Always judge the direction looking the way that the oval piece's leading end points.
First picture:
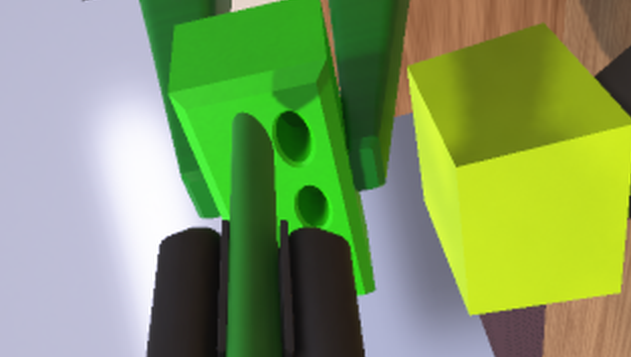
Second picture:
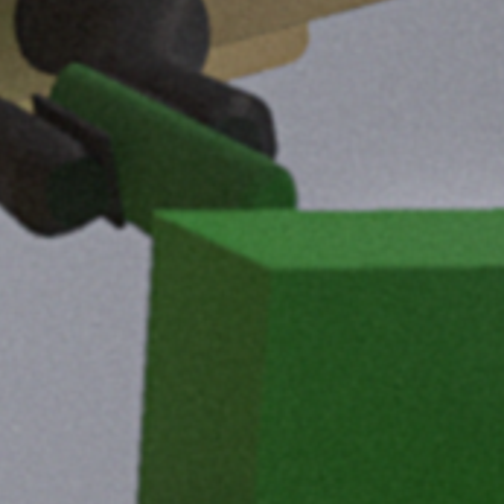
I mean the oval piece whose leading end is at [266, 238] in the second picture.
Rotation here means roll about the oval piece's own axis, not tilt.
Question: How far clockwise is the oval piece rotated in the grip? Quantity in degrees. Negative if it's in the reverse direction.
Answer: -22
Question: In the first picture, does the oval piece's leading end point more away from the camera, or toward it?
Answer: away
